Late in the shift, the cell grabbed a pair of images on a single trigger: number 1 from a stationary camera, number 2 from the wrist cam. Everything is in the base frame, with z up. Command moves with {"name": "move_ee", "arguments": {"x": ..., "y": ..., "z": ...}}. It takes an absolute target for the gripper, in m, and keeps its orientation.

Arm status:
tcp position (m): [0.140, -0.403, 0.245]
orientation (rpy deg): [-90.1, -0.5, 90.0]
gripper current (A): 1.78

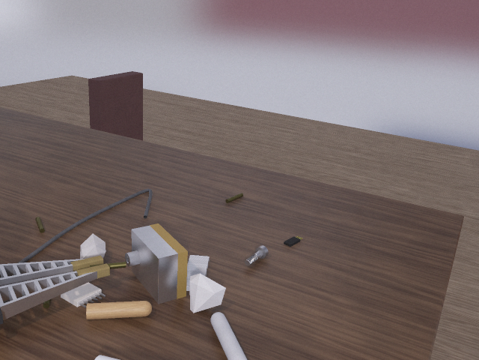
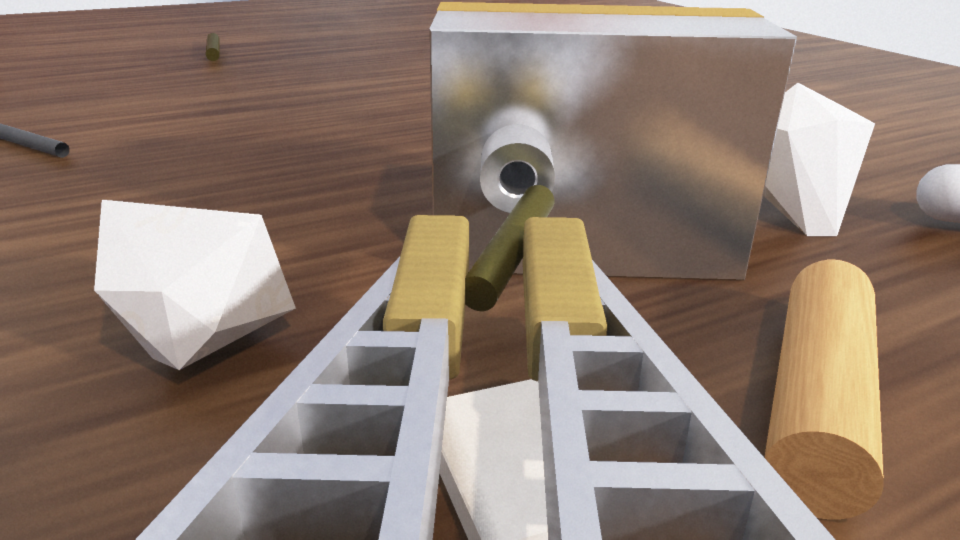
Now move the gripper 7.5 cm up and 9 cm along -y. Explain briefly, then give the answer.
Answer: Now at [0.140, -0.403, 0.245]
Move by [0.000, -0.090, 0.075]
x: 0.140 + 0.000 = 0.140
y: -0.403 - 0.090 = -0.493
z: 0.245 + 0.075 = 0.320
Answer: {"name": "move_ee", "arguments": {"x": 0.140, "y": -0.493, "z": 0.320}}
